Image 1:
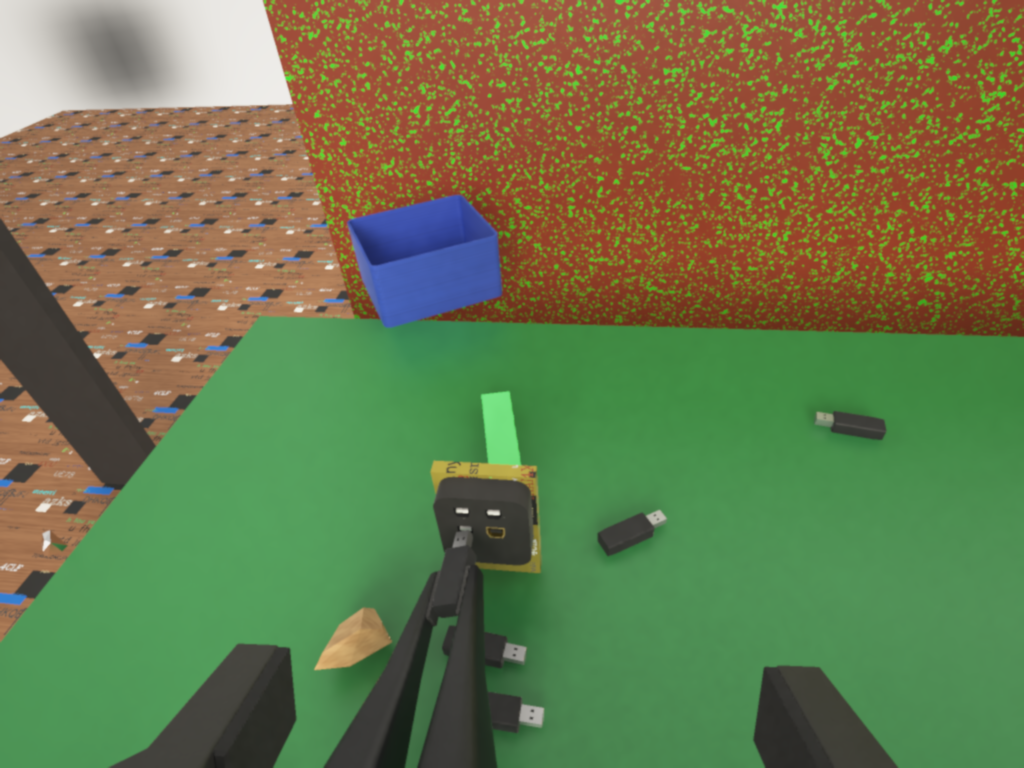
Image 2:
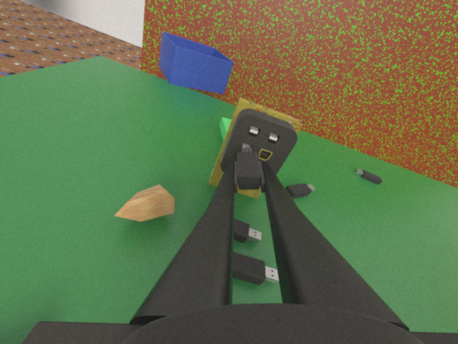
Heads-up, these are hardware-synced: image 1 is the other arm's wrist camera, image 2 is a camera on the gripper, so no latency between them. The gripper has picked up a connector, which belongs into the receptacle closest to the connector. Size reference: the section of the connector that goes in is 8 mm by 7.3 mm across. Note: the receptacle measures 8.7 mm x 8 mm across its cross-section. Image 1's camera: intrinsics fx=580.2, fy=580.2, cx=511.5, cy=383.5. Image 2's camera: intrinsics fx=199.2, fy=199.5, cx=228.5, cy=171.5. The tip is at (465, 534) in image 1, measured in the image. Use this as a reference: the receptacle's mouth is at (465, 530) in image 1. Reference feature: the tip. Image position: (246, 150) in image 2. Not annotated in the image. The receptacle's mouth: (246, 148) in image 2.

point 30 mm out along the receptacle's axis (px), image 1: (454, 579)

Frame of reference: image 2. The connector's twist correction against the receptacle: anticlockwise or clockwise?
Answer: The twist correction is clockwise.

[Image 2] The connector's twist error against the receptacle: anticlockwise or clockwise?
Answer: The twist error is anticlockwise.
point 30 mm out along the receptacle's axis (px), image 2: (246, 169)
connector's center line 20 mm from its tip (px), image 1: (458, 565)
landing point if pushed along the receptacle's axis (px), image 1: (466, 531)

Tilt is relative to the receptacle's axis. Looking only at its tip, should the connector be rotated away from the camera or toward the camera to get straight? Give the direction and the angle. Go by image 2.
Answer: Toward the camera, 4°

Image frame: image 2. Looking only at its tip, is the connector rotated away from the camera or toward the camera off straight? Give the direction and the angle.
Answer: Away from the camera, 4°
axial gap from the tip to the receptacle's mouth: 2 mm
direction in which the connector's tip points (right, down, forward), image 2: [0.04, -0.54, 0.84]
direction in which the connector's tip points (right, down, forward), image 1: [0.12, -0.60, 0.79]

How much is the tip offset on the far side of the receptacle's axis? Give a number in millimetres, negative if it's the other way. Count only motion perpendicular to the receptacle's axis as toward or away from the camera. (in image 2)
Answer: 1

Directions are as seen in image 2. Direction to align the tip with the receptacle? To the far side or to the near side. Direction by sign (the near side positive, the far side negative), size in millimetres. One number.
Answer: 1
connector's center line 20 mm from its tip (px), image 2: (247, 162)
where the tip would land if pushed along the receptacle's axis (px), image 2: (246, 149)

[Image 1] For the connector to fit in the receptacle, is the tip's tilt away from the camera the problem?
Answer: Yes

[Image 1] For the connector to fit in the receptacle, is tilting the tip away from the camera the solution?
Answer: No

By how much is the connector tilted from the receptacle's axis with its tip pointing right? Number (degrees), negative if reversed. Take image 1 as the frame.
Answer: 1
